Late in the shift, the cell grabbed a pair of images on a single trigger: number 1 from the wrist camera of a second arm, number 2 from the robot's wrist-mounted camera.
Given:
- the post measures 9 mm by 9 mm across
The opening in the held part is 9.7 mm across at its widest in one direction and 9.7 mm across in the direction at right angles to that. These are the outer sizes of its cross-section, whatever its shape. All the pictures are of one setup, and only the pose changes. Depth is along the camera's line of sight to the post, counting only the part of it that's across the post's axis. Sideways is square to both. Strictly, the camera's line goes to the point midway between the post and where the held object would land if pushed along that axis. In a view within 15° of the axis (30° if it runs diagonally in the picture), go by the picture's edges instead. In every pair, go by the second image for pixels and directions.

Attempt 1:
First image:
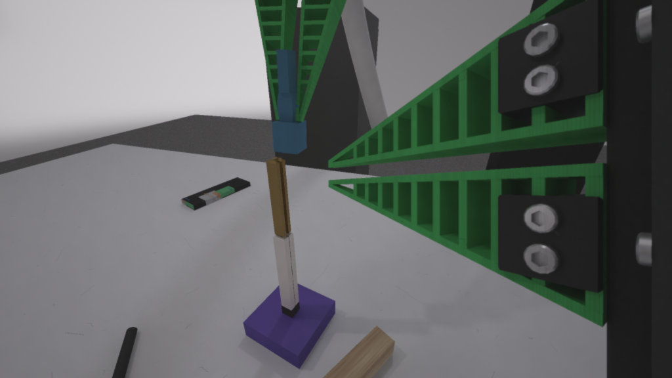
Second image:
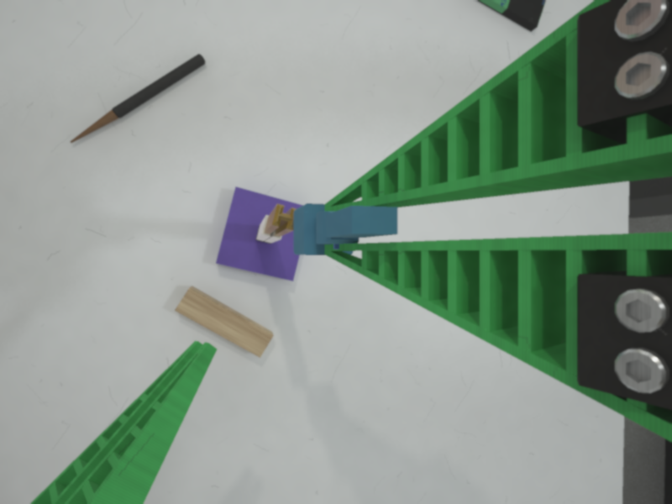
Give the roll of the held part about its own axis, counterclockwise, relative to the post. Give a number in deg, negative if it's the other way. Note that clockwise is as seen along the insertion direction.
14
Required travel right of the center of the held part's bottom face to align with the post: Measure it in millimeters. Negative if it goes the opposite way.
-11.6
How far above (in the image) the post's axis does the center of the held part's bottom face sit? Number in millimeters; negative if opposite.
-6.3
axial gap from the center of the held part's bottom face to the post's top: 3.1 mm

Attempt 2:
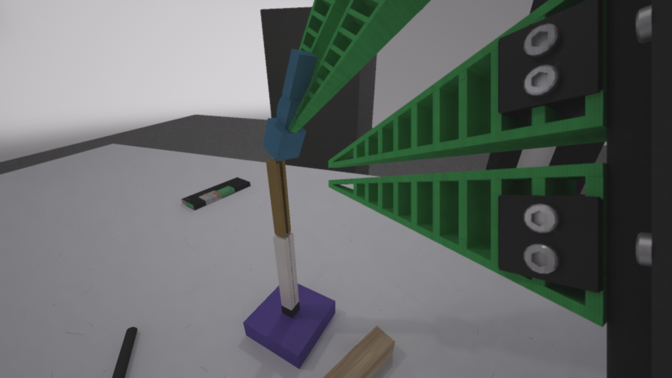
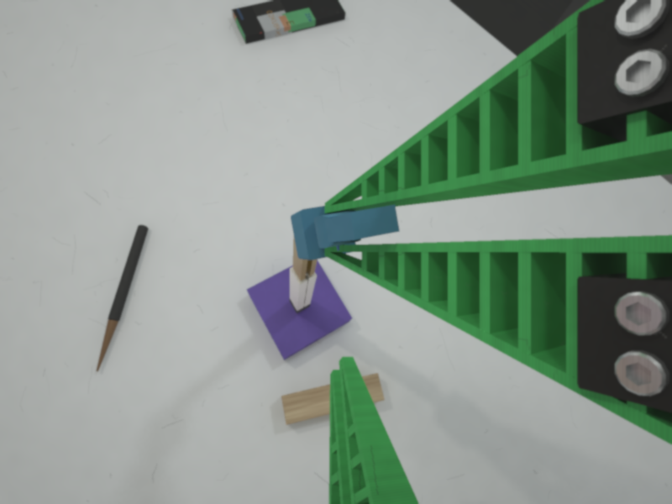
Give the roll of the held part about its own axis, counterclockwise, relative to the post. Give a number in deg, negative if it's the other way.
-16
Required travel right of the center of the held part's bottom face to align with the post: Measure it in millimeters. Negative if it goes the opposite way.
-3.3
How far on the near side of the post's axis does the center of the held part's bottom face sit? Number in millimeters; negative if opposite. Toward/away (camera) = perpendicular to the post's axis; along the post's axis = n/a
4.0
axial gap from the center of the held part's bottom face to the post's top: 5.7 mm

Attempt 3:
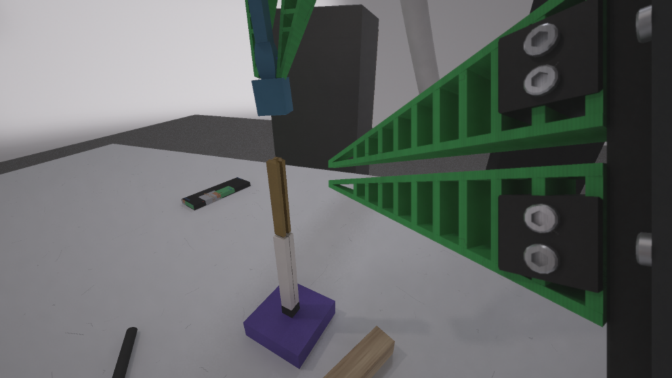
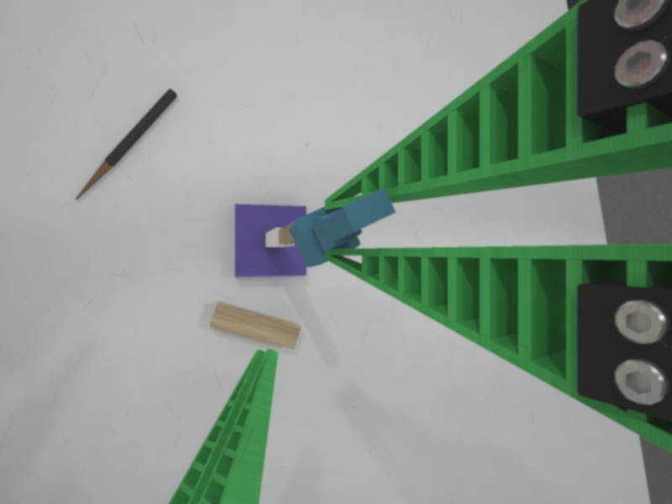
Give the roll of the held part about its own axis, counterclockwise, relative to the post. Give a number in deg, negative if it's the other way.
25
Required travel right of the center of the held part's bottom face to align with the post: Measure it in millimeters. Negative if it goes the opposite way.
-0.2
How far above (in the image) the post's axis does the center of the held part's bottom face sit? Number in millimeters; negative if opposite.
-4.5
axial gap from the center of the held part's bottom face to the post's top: 30.4 mm

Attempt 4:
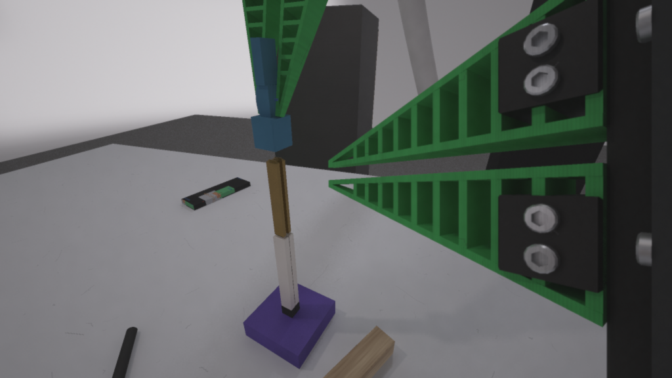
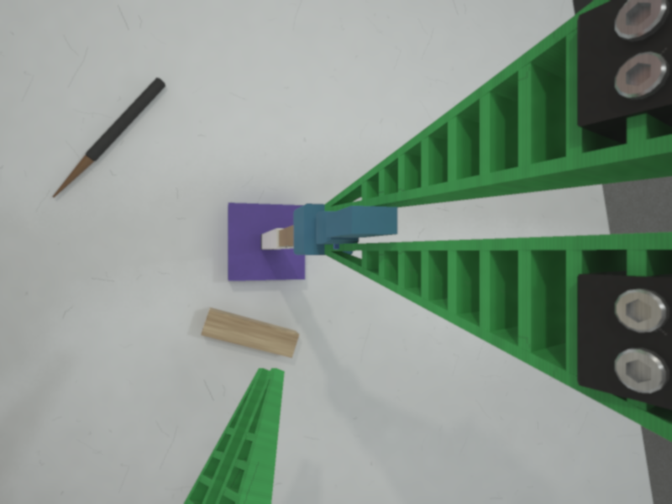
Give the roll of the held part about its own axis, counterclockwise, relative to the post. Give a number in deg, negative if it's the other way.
0
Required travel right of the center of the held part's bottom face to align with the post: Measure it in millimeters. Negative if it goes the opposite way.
0.0
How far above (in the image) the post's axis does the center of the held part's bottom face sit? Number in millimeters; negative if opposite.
0.0
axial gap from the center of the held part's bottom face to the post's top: 8.6 mm

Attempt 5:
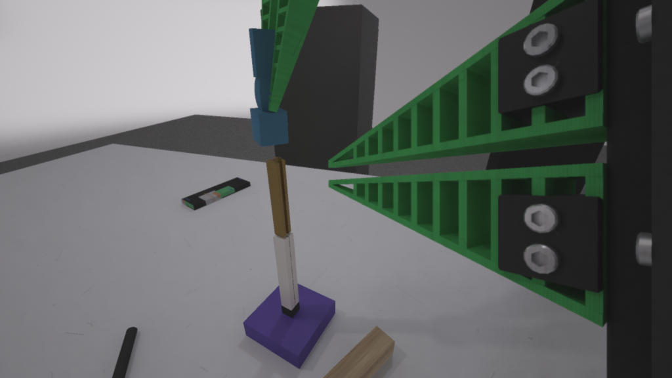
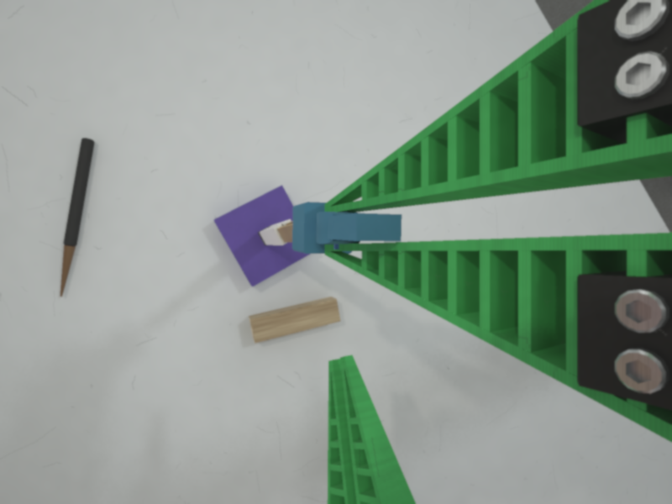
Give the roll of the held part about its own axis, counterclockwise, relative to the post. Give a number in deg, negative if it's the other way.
-29
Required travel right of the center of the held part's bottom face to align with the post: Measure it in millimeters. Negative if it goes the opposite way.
2.1
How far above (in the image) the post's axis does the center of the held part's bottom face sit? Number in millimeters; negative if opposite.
-0.9
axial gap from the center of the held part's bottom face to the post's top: 12.7 mm

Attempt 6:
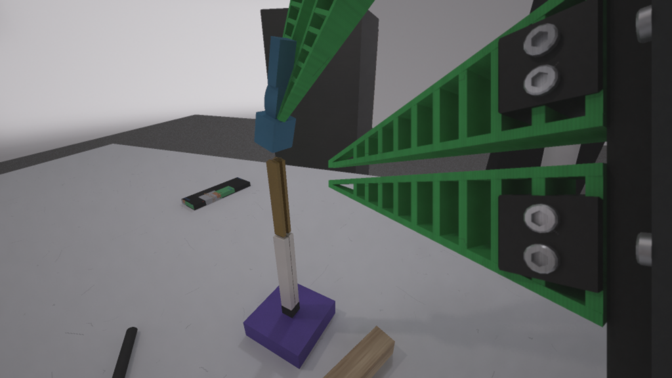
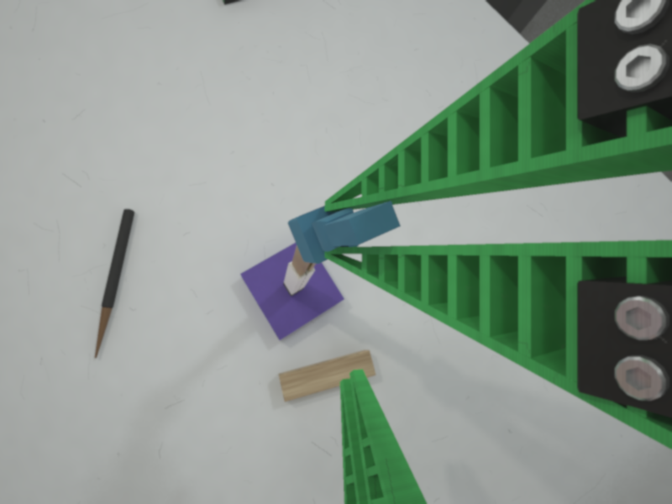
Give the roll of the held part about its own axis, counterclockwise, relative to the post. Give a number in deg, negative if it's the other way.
-7
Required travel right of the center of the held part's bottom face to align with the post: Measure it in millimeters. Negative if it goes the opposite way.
0.2
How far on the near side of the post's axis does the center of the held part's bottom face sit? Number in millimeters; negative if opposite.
0.2
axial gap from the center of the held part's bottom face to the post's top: 10.0 mm
